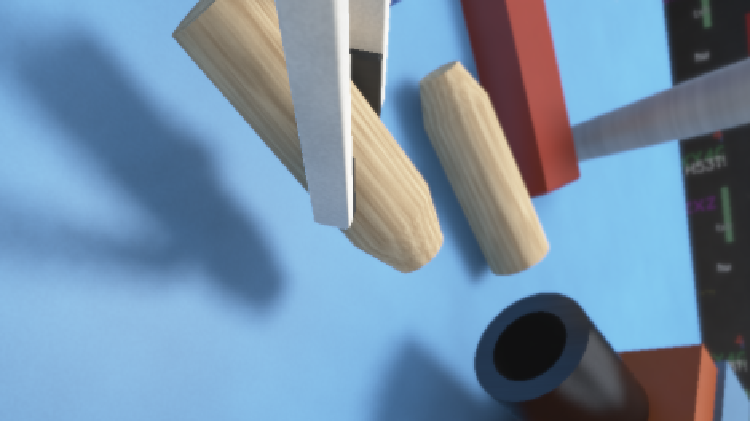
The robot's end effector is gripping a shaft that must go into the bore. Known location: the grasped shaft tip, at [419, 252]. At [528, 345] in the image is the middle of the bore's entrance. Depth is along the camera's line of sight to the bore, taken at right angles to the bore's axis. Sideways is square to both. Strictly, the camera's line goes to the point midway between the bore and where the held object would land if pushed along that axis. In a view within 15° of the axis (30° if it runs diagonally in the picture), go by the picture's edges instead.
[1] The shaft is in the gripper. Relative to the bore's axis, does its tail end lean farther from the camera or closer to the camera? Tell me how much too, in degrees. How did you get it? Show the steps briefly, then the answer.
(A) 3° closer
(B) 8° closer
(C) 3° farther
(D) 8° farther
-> If it were straight, the shaft would be seen about 53° from end-on
It's seen about 61° from end-on
Its tail end leans 61 - 53 = 8° farther from the camera, so its tip points closer to the camera
Answer: D
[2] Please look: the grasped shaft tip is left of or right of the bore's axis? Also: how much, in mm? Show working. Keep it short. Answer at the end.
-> Tip at [419, 252], bore at [528, 345]
Gap along the axis ≈ 46.3 mm
Pushed straight in, it lands at [516, 352]
Its miss has a component of 13.6 px left
Scale that way ≈ 3.89 px/mm
Offset = 13.6 / 3.89 = 3.5 mm
Answer: left, 3.5 mm
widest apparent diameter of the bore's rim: 82 px
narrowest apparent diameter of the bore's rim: 60 px
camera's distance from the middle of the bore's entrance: 19.1 cm
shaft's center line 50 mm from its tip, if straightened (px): [260, 87]
